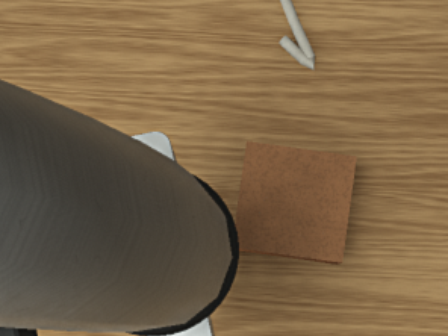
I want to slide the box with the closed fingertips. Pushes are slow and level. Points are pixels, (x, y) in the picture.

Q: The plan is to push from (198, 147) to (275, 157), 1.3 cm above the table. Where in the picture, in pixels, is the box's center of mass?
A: (292, 204)

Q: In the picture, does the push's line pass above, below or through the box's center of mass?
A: Above it

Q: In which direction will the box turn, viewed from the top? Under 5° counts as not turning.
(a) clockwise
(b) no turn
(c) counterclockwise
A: a
